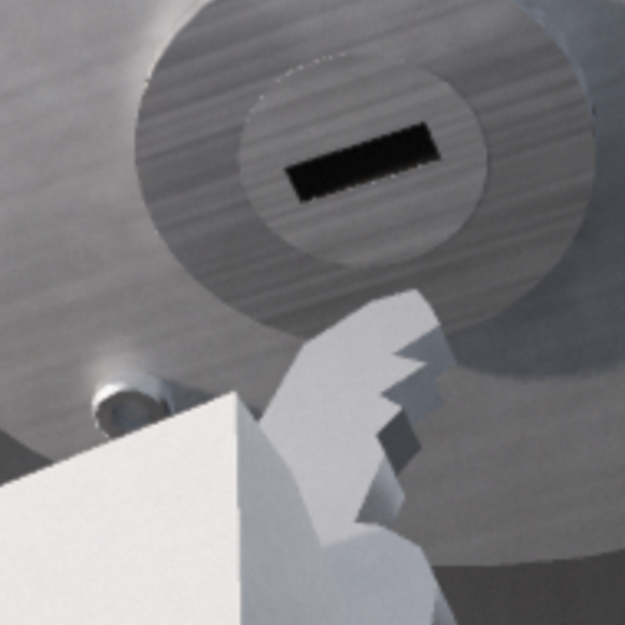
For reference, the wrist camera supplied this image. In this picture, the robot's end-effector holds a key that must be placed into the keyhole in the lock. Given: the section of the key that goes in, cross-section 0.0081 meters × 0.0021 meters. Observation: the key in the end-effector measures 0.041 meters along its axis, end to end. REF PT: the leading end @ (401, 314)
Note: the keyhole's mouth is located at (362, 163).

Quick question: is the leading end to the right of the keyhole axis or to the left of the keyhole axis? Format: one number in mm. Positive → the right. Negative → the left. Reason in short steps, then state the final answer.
Leading end at (401, 314), keyhole at (362, 163)
Gap along the axis ≈ 17.7 mm
Pushed straight in, it lands at (412, 129)
Its miss has a component of 47.5 px to the right
Scale that way ≈ 17.75 px/mm
Offset = 47.5 / 17.75 = 2.7 mm
Answer: +2.7
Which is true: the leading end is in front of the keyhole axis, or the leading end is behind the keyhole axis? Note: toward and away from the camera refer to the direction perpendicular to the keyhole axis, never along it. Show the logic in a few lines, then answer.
Leading end at (401, 314), keyhole at (362, 163)
Gap along the axis ≈ 17.7 mm
Pushed straight in, it lands at (412, 129)
Its miss has a component of 37.5 px toward the viewer
Scale that way ≈ 15.18 px/mm
Offset = 37.5 / 15.18 = 2.5 mm
Answer: In front
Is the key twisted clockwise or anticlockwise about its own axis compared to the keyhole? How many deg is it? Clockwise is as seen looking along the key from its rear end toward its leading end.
Anticlockwise, 3 degrees
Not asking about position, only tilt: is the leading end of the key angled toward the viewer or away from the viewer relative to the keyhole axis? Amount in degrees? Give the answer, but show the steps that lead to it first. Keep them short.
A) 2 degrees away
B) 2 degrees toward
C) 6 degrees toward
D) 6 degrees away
Leading end at (401, 314)
10 mm back along its center line: (349, 418)
If it were straight, that would be at (394, 445)
The difference has a component of 18.8 px toward the viewer
At about 17.22 px/mm, that's 18.8 / 17.22 = 1.1 mm
Its rear end leans asin(1.1 / 10) = 6° that way, so its leading end points away from the viewer
Answer: D
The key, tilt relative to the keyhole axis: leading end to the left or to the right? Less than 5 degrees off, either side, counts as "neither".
Right
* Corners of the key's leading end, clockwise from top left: (371, 301), (415, 289), (432, 326), (388, 338)
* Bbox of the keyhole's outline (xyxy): [283, 120, 442, 204]
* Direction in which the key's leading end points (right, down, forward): [0.31, -0.47, 0.83]
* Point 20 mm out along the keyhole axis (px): (342, 378)
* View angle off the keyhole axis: 32 degrees
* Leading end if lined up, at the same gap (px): (344, 350)
